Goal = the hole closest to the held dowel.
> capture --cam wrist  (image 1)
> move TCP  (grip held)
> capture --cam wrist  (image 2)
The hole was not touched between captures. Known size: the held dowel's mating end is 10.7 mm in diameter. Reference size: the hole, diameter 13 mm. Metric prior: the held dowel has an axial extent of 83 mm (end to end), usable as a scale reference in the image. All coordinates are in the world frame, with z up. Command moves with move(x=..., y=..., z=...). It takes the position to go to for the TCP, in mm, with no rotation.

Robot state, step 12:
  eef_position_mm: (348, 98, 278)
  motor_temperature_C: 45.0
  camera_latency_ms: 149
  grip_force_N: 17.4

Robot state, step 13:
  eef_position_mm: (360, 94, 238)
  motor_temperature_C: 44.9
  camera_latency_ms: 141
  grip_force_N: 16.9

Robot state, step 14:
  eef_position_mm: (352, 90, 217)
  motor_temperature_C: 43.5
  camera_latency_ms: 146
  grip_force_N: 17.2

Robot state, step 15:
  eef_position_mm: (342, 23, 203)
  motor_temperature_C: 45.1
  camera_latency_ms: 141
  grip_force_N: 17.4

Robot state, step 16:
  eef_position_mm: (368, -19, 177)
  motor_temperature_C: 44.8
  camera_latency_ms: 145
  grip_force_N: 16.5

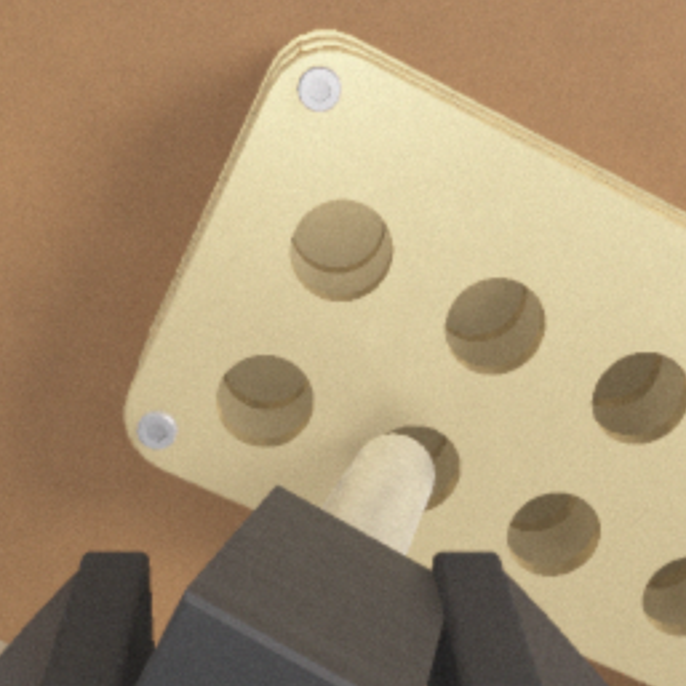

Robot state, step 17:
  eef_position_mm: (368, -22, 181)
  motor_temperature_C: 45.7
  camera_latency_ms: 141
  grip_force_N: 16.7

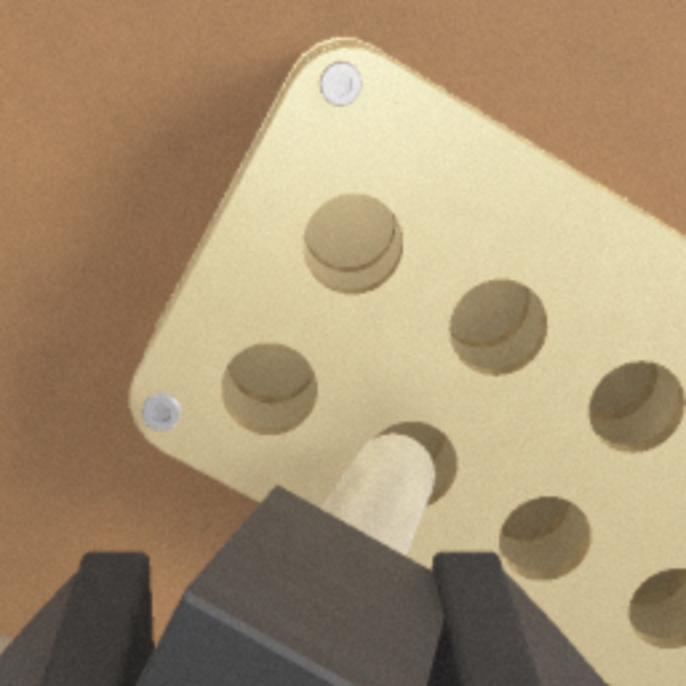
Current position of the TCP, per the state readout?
(368, -22, 181)
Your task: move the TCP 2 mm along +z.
move(x=368, y=-22, z=183)
